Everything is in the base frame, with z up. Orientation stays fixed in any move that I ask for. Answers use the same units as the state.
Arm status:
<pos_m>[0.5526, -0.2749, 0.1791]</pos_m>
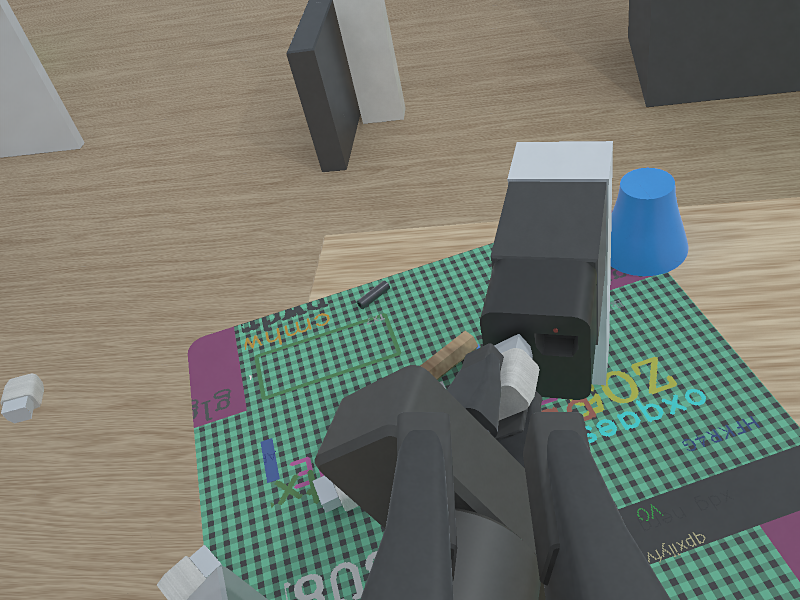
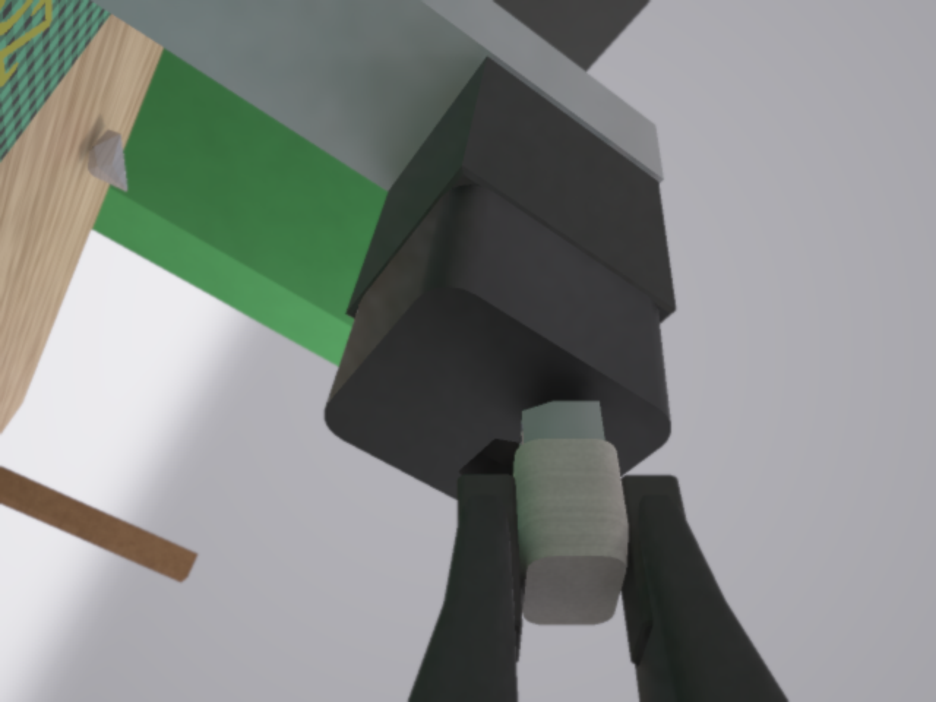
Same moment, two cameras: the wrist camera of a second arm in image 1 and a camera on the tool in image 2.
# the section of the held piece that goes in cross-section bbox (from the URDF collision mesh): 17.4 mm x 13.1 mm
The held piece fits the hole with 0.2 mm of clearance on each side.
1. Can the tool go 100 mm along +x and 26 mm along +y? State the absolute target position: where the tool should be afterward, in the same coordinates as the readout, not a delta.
[0.6526, -0.2489, 0.1791]
